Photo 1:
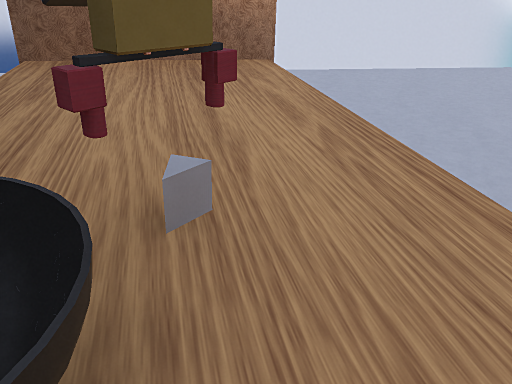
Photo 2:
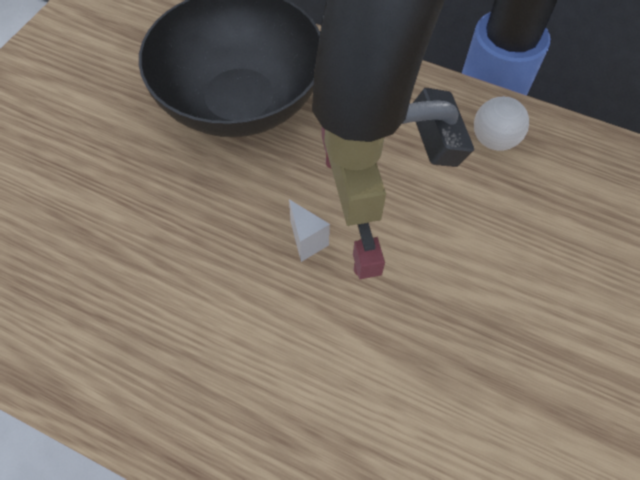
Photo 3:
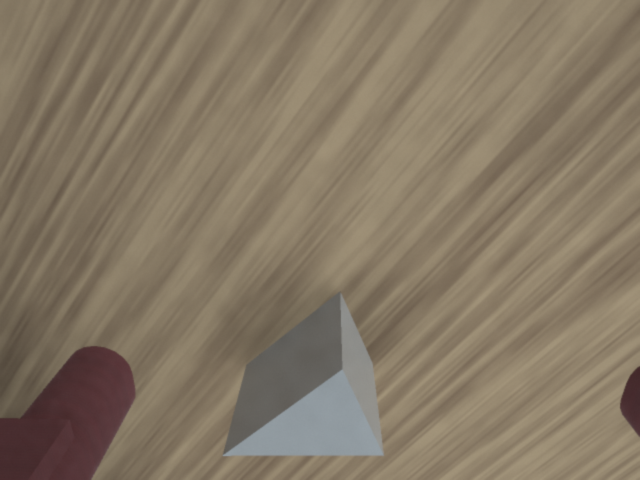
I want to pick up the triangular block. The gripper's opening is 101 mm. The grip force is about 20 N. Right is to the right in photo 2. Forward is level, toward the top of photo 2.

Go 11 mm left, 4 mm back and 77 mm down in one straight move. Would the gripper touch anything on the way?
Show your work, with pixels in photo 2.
Path of the gripper's tip: (348, 213) to (334, 256)
Height above the table: 66 mm to -11 mm
After 68 mm, a finger hits the table at (354, 308).
Answer: Yes.
